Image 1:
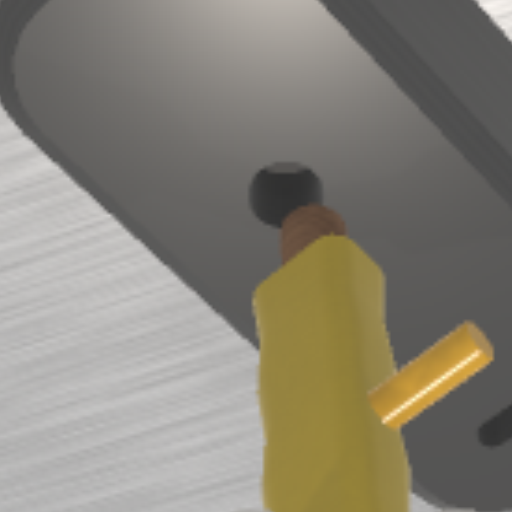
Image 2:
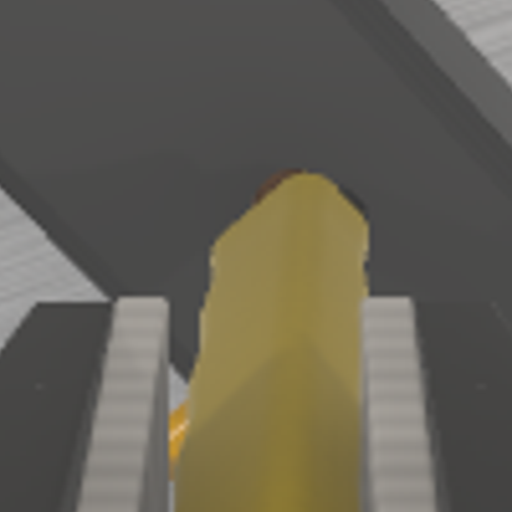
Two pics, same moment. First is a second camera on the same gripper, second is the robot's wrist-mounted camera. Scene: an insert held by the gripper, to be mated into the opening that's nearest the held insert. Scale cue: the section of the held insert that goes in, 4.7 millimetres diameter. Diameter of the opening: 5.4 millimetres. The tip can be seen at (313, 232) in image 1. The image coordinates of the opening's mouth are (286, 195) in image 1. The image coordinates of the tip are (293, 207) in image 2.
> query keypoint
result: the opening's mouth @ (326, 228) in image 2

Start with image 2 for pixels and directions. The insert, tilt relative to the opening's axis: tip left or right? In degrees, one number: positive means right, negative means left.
1.5

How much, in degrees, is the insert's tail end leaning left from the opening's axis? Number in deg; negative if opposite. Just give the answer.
1.5
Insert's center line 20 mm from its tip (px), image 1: (327, 393)
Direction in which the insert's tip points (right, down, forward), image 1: [-0.03, -0.66, 0.75]
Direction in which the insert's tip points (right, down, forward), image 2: [0.03, -0.34, 0.94]

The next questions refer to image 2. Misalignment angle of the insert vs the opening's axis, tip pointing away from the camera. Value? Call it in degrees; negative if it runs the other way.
-1.0
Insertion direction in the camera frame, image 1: [0.00, -0.68, 0.74]
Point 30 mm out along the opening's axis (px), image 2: (331, 397)
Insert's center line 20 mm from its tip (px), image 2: (283, 318)
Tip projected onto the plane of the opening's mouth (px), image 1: (312, 218)
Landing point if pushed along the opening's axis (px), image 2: (293, 198)
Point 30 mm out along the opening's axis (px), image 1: (290, 451)

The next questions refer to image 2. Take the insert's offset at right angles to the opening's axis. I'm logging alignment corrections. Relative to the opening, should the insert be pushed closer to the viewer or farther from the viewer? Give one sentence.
It should be pushed farther from the viewer.

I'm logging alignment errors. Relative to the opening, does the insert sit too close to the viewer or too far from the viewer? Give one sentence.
It sits too close to the viewer.

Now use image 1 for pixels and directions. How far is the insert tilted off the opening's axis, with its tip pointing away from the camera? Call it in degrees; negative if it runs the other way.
1.0
